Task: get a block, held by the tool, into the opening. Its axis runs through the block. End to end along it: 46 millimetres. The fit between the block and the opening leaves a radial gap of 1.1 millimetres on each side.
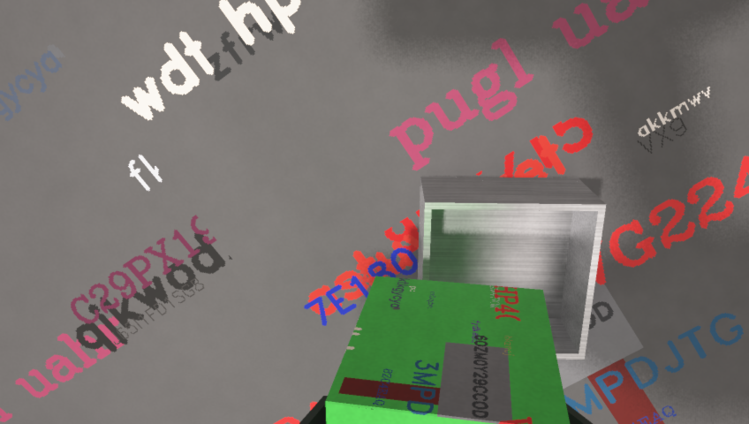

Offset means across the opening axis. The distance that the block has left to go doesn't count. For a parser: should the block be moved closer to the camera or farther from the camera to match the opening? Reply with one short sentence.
It should be moved closer to the camera.
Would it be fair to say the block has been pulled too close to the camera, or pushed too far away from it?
pushed
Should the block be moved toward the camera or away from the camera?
toward the camera
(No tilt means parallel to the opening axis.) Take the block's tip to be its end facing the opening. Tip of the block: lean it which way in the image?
Left
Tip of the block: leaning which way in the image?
Right
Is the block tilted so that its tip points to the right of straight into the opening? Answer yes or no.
yes
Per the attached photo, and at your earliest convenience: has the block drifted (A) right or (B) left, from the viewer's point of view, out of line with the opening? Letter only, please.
B
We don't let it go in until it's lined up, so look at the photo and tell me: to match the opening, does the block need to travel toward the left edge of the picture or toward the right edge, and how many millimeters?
Toward the right edge, 17 mm
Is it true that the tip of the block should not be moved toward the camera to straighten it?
No
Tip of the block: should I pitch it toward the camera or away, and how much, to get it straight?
Toward, 2.6°
